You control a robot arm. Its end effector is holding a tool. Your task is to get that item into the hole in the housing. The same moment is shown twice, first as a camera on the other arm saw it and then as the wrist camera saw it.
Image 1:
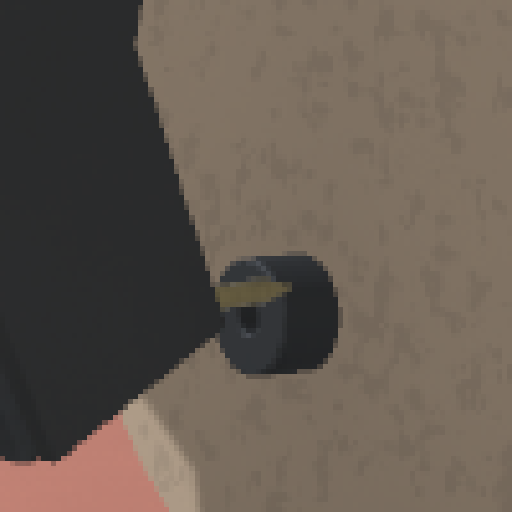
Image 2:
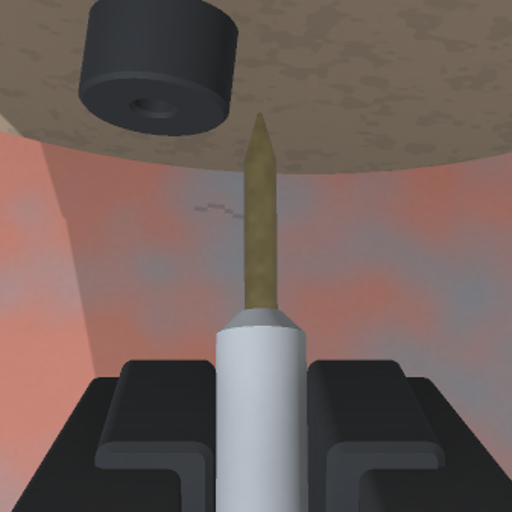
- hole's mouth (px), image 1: (247, 317)
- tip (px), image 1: (290, 286)
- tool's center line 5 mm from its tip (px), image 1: (254, 292)
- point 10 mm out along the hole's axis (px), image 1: (168, 325)
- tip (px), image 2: (259, 113)
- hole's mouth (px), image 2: (153, 108)
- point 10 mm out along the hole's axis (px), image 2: (138, 226)
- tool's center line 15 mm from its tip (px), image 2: (260, 303)
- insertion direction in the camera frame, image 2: [0.11, -0.97, 0.22]
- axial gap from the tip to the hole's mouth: 1 mm
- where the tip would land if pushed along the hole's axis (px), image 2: (261, 97)
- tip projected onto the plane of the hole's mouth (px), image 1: (300, 285)

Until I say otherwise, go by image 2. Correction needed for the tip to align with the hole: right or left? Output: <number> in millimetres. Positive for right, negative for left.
-8

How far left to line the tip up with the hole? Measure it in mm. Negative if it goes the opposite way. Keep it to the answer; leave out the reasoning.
8

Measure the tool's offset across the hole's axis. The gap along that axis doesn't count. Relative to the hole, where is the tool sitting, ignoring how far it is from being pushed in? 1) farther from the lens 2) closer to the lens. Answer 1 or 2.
2

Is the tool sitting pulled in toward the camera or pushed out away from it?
Pulled in toward the camera, 5 mm.

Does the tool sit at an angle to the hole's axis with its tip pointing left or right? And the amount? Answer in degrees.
6 degrees left

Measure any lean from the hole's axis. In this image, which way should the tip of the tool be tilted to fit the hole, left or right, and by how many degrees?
Right, 6 degrees
